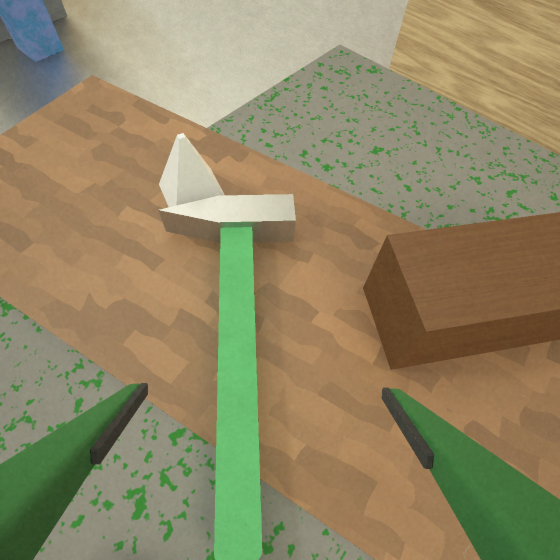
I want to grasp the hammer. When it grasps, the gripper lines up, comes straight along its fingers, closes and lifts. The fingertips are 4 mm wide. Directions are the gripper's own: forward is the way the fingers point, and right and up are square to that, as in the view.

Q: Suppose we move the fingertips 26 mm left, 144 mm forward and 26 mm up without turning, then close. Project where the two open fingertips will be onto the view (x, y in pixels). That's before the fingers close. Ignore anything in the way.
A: (174, 262) and (290, 266)

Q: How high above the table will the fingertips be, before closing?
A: 6 mm

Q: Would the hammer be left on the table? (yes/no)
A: no
